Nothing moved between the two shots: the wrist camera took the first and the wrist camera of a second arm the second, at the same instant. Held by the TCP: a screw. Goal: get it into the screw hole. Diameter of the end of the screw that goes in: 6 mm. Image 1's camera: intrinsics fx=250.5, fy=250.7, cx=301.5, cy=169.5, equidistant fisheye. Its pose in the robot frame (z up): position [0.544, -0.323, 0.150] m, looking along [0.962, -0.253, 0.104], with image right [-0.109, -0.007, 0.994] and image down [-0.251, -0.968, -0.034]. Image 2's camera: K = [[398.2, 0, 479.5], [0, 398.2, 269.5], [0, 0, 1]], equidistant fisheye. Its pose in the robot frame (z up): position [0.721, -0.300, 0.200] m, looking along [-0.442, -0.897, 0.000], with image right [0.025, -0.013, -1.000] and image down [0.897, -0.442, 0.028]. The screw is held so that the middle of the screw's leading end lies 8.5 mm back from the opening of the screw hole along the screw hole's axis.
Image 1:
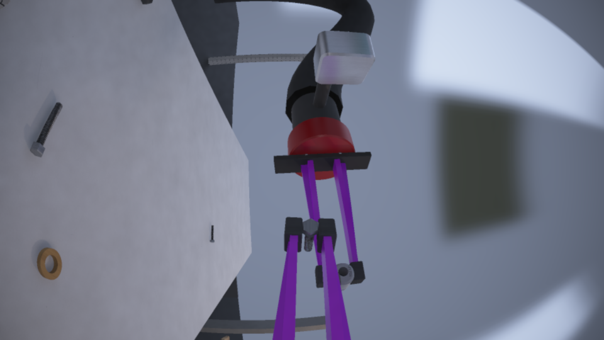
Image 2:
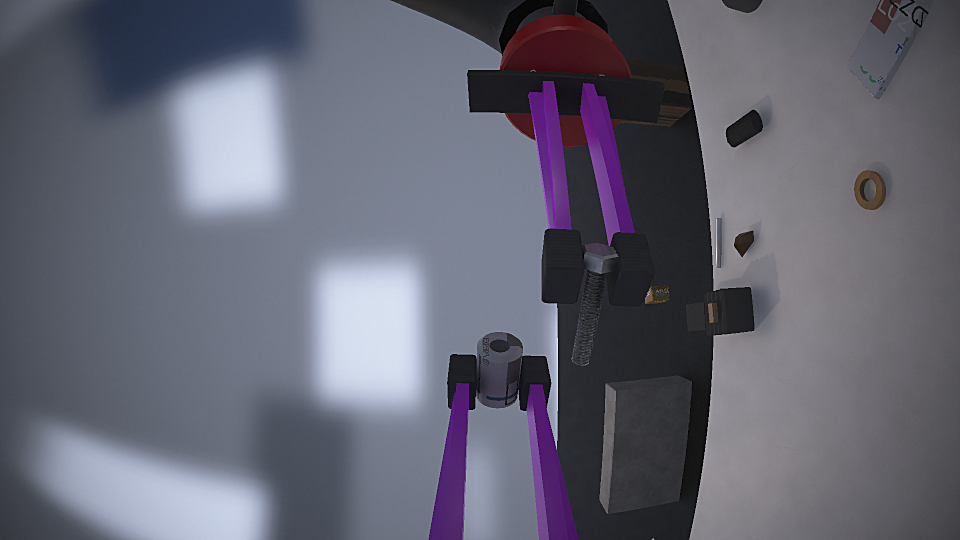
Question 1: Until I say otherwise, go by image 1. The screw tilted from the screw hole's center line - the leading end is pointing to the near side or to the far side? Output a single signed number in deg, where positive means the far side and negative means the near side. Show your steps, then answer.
Leading end at (308, 248)
30 mm back along its center line: (309, 231)
If it were straight, that would be at (309, 229)
The difference has a component of 1.7 px to the near side
At about 1.48 px/mm, that's 1.7 / 1.48 = 1.1 mm
Its rear end leans asin(1.1 / 30) = 2° that way, so its leading end points to the far side
Answer: 2
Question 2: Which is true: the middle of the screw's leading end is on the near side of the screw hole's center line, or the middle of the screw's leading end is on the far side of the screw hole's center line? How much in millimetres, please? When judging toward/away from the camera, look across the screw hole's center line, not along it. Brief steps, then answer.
Image 1: leading end at (308, 248), screw hole at (343, 271)
Image 2: leading end at (580, 360), screw hole at (499, 345)
Let g be the gap along the axis, d the offset away from image 1's camera, and s the offset to the right in image 1
s ≈ -28.9 mm
In image 1 it looks 3.2 mm out along the axis: 0.33 g + 0.92 d + 0.22 s = 3.2
In image 2 it looks -3.2 mm out along the axis: 0.77 g - 0.61 d + 0.18 s = -3.2
Solving: g = 8.4 mm, d = 7.4 mm
Answer: far side, 7.4 mm
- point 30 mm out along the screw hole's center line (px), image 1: (350, 257)
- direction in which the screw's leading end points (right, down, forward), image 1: [-0.02, 0.61, 0.79]
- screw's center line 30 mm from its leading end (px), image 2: (596, 274)
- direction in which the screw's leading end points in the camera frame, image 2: [-0.02, 0.90, 0.44]
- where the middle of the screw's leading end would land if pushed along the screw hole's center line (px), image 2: (575, 379)
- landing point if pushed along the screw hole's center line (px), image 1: (307, 252)
